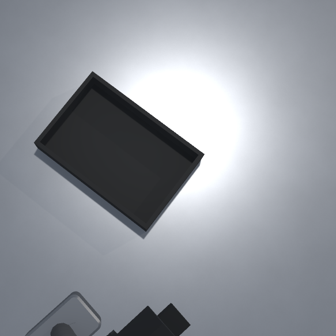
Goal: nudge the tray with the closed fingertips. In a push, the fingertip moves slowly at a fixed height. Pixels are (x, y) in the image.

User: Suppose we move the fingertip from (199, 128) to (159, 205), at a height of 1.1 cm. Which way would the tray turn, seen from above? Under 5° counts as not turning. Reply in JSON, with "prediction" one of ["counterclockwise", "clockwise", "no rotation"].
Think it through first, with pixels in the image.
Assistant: In the image, it goes mostly down.
The center of mass is at (119, 152).
The push's line passes right of the center of mass.
Pushing down, right of the center of mass, turns it clockwise.
Answer: {"prediction": "clockwise"}
